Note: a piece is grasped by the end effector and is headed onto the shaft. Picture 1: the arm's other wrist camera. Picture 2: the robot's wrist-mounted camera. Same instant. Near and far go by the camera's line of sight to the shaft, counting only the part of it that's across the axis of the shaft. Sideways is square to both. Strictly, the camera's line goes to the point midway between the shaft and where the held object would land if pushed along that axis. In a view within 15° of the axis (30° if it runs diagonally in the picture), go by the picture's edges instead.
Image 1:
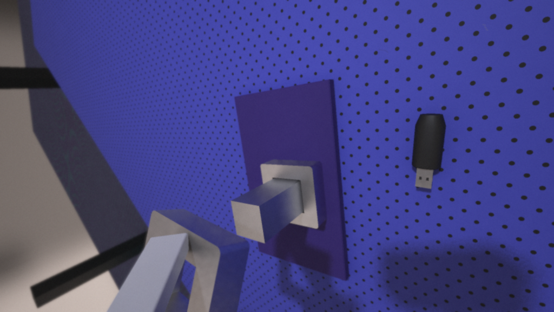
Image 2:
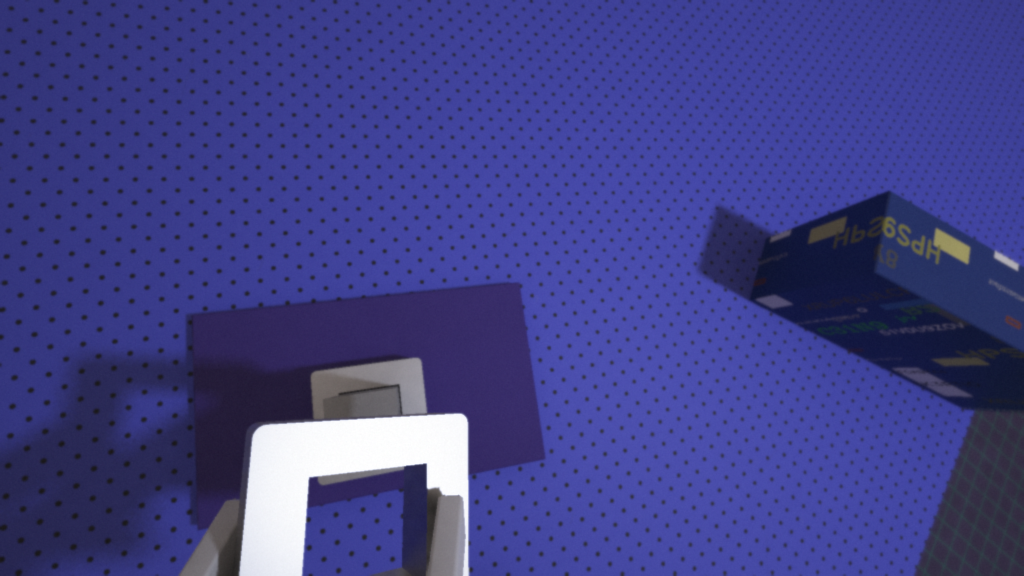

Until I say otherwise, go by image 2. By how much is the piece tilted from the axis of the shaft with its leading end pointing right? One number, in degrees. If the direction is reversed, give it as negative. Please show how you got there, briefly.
Leading end at (350, 519)
10 mm back along its center line: (363, 529)
If it were straight, that would be at (345, 533)
The difference has a component of 17.2 px right
At about 4.82 px/mm, that's 17.2 / 4.82 = 3.6 mm
Its back end leans asin(3.6 / 10) = 21° that way, so its leading end points left
Answer: -21
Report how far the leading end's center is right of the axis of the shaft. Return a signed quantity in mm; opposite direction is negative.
2.1
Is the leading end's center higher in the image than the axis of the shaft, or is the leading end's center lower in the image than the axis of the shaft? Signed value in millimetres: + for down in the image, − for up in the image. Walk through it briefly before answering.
Leading end at (350, 519), shaft at (363, 429)
Gap along the axis ≈ 46.3 mm
Pushed straight on, it lands at (366, 478)
Its miss has a component of 49.6 px down in the image
Scale that way ≈ 3.11 px/mm
Offset = 49.6 / 3.11 = 15.9 mm
Answer: 15.9
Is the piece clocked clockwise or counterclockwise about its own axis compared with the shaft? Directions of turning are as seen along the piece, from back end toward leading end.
Clockwise
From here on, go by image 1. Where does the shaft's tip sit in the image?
(247, 221)
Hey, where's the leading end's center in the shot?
(201, 276)
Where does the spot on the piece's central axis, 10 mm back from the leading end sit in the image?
(180, 282)
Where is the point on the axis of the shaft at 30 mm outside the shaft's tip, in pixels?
(208, 246)
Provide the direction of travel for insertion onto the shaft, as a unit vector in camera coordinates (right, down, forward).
[0.59, -0.24, 0.77]
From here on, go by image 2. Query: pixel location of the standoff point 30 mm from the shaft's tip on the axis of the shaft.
(353, 440)
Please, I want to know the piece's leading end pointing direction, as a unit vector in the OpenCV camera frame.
[-0.56, 0.20, 0.80]
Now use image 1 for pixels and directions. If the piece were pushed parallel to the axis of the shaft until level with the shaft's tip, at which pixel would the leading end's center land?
(267, 226)
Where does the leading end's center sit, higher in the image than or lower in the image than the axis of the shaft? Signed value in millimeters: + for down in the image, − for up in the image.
9.4
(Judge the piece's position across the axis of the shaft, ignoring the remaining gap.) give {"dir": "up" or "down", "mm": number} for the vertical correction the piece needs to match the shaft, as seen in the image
{"dir": "up", "mm": 9.4}
